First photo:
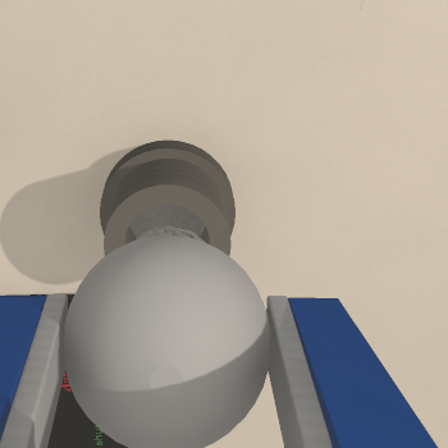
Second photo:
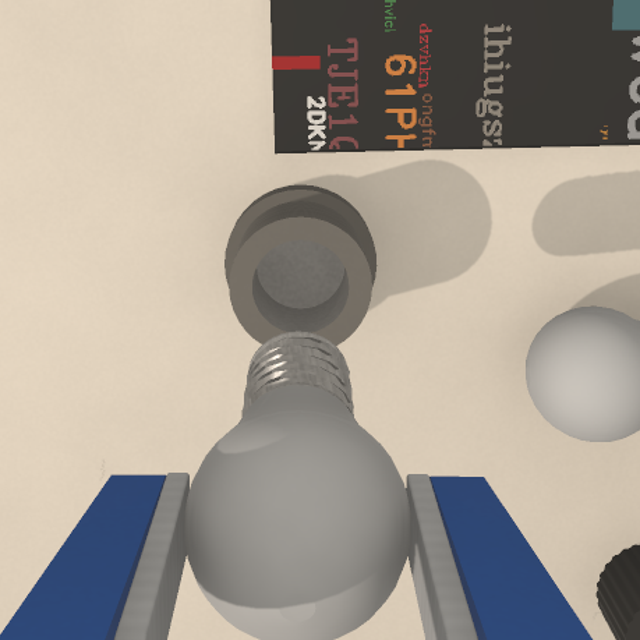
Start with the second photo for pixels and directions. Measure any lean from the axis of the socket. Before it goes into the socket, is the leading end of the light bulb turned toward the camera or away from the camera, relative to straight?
toward
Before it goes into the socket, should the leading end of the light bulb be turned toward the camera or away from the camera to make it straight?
away
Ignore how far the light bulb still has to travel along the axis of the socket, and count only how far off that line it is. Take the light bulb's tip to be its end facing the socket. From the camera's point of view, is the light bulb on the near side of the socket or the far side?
The far side.
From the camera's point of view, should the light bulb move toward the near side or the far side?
Toward the near side.
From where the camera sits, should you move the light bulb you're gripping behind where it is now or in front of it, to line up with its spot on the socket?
In front
